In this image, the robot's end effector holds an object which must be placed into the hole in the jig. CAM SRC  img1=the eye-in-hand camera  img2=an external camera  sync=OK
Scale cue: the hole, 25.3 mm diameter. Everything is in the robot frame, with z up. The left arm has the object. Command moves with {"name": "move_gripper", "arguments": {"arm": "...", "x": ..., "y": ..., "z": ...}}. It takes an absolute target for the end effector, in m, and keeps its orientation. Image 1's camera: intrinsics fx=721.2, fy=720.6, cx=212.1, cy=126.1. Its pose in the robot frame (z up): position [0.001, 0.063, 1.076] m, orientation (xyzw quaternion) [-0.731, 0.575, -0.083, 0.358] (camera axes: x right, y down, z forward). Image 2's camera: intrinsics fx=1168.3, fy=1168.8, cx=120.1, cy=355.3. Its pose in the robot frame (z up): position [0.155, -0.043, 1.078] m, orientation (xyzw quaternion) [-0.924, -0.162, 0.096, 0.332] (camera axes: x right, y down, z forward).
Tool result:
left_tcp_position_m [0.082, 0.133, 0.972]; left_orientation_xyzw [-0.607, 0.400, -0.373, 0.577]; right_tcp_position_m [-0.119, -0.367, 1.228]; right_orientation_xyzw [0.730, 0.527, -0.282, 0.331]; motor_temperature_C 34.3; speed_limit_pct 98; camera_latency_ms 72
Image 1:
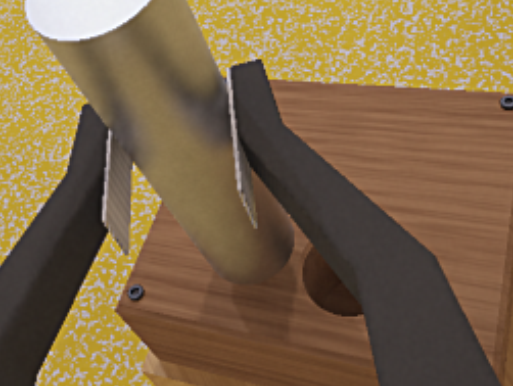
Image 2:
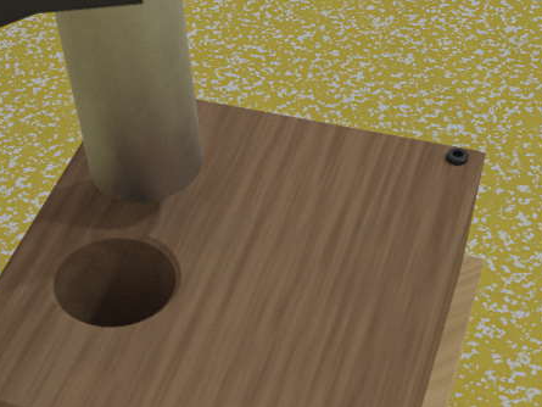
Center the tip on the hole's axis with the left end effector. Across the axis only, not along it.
{"name": "move_gripper", "arguments": {"arm": "left", "x": 0.084, "y": 0.108, "z": 0.972}}
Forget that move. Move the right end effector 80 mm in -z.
{"name": "move_gripper", "arguments": {"arm": "right", "x": -0.119, "y": -0.367, "z": 1.148}}
